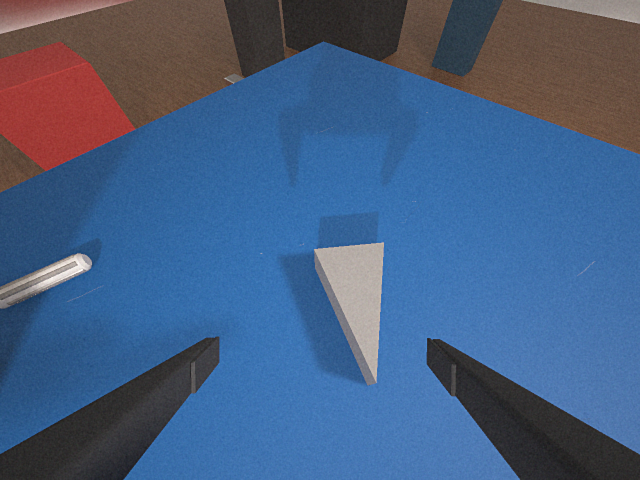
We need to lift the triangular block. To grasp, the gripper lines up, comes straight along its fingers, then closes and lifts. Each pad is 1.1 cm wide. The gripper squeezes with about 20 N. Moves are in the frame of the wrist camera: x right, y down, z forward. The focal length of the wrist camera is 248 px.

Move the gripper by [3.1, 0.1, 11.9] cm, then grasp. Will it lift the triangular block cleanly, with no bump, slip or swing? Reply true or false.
true

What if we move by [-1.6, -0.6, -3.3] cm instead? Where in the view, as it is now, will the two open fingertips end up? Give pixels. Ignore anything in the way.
[120, 378] and [420, 381]

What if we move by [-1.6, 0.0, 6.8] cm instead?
[236, 306] and [361, 307]

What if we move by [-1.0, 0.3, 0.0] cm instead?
[197, 356] and [403, 358]

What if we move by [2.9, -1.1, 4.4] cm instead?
[297, 298] and [443, 299]

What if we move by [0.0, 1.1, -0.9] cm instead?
[210, 387] and [436, 389]

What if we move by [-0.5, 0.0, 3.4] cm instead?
[236, 322] and [391, 323]

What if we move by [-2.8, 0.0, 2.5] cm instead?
[185, 328] and [352, 329]

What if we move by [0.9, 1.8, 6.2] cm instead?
[270, 335] and [400, 336]
